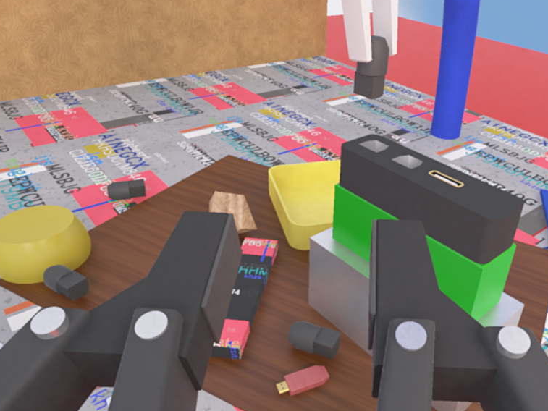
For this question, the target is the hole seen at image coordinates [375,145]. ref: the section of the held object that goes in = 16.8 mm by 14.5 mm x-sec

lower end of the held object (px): [369, 94]
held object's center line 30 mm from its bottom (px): [373, 48]
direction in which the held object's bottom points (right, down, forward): [-0.07, 0.85, 0.53]
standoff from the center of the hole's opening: 33 mm
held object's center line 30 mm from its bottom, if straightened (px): [373, 48]
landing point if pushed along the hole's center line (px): [366, 139]
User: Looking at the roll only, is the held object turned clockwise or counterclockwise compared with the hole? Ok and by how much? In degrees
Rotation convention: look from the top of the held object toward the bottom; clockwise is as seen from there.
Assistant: counterclockwise, 2°
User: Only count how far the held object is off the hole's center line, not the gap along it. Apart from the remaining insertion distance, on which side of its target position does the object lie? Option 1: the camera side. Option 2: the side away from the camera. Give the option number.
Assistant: 2
